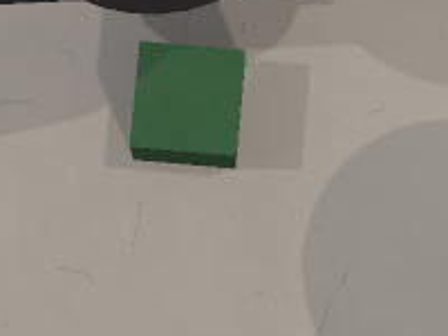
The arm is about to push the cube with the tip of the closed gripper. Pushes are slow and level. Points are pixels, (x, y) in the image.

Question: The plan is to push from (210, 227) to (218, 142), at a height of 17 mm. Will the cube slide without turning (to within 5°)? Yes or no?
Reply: No
